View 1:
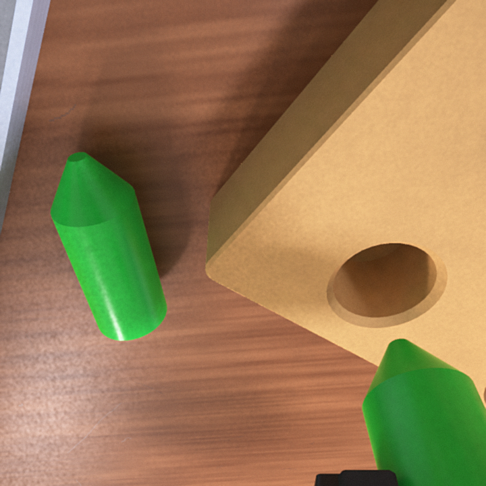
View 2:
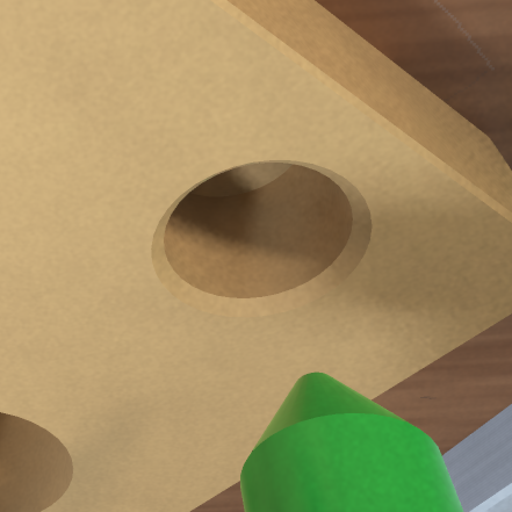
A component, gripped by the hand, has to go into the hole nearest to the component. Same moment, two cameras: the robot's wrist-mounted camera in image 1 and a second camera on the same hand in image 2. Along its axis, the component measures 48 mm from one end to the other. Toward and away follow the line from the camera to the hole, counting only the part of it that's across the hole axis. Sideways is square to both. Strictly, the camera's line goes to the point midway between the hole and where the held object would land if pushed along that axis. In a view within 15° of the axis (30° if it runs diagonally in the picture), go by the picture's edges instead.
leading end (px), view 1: (398, 345)
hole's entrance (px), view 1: (386, 288)
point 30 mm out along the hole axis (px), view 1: (426, 408)
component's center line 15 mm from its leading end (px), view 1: (424, 419)
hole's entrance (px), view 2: (260, 244)
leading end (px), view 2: (314, 385)
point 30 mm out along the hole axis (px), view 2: (325, 462)
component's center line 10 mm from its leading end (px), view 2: (336, 464)
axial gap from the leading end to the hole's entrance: 18.5 mm
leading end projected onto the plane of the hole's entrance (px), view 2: (276, 262)
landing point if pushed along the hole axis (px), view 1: (377, 277)

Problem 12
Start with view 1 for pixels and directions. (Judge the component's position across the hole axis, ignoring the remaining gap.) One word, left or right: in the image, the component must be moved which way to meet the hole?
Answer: right

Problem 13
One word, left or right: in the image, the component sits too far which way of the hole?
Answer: left

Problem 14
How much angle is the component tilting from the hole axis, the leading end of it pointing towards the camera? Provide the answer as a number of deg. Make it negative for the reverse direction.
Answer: 4

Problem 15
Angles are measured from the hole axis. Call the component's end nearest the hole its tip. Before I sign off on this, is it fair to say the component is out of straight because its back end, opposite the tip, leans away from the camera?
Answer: Yes

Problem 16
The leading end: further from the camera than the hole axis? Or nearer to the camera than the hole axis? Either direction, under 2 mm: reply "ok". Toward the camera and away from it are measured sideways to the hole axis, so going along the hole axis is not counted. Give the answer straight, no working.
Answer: nearer

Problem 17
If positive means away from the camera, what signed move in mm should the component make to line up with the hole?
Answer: +3.8 mm

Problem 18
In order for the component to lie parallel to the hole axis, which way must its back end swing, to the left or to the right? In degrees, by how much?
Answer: 1° left

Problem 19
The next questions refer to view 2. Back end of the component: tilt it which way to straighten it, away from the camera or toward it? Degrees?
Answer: Away from the camera, 4°

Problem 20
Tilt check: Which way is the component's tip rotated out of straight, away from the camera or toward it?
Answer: The tip is rotated 4° away from the camera.

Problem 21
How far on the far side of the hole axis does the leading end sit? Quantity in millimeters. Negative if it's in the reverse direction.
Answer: 3.8

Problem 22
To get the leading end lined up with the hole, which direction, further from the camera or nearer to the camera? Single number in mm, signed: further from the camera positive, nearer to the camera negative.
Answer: -3.8
